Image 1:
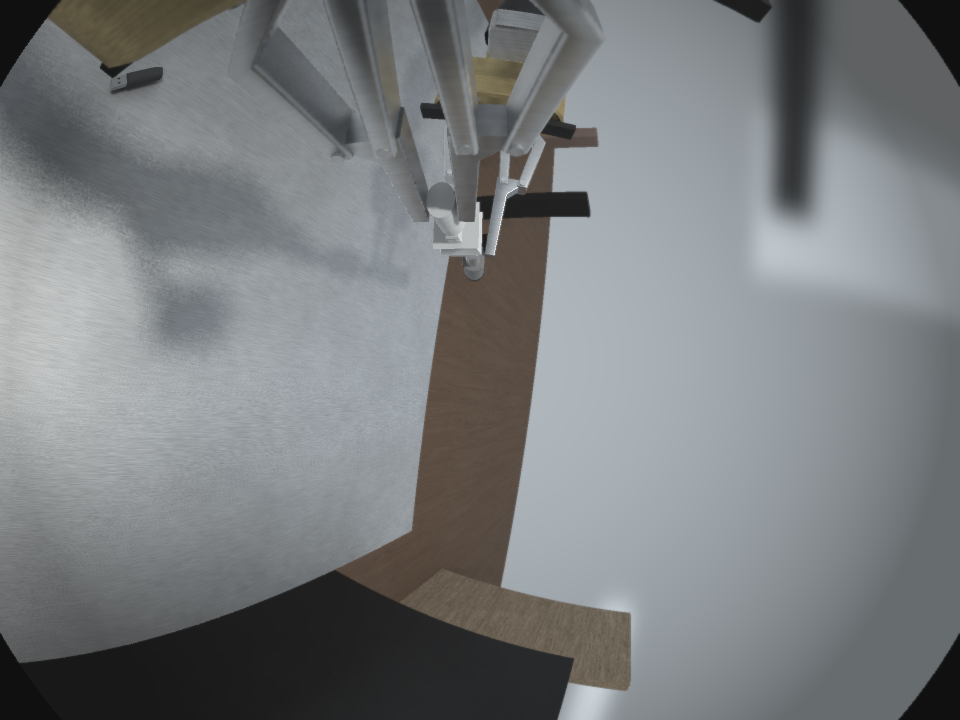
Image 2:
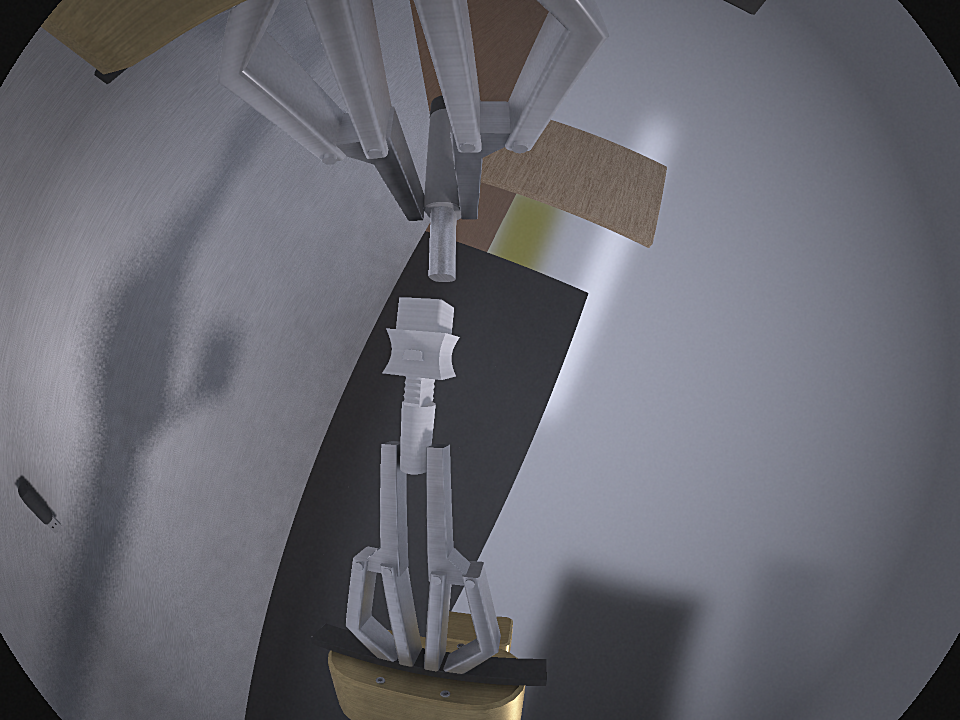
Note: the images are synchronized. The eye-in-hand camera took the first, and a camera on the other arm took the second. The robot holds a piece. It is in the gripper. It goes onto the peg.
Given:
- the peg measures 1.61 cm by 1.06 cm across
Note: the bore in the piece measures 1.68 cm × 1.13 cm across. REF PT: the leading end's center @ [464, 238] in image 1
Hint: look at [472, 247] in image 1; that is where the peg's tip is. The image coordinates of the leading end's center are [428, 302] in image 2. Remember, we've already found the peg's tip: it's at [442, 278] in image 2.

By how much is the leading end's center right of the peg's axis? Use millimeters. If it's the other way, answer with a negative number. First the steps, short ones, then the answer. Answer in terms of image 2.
Leading end at [428, 302], peg at [442, 278]
Gap along the axis ≈ 11.6 mm
Pushed straight on, it lands at [428, 276]
Its miss has a component of 13.5 px left
Scale that way ≈ 2.25 px/mm
Offset = 13.5 / 2.25 = 6.0 mm
Final answer: -6.0
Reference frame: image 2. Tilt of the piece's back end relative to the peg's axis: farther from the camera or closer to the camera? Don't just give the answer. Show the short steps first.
If it were straight, the piece would be seen about 81° from end-on
It's seen about 82° from end-on
Its back end leans 82 - 81 = 1° farther from the camera, so its leading end points closer to the camera
Final answer: farther
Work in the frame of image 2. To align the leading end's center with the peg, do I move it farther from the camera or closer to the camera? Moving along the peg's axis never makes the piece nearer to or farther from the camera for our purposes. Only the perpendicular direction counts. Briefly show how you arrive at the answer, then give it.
Image 2: leading end at [428, 302], peg at [442, 278]
Image 1: leading end at [464, 238], peg at [472, 247]
Let g be the gap along the axis, d the offset away from image 2's camera, and s the offset to the right in image 2
s ≈ -6.0 mm
In image 2 it looks 10.7 mm out along the axis: 0.97 g + 0.23 d = 10.7
In image 1 it looks 6.8 mm out along the axis: 0.21 g - 0.91 d - 0.37 s = 6.8
Solving: g = 11.6 mm, d = -2.4 mm
Final answer: farther
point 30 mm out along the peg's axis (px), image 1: [471, 237]
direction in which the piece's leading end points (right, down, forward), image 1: [0.09, -0.11, 0.99]
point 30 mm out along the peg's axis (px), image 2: [441, 345]
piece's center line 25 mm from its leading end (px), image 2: [422, 359]
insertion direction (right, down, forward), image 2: [0.00, -1.00, 0.00]
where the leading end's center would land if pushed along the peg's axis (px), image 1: [464, 242]
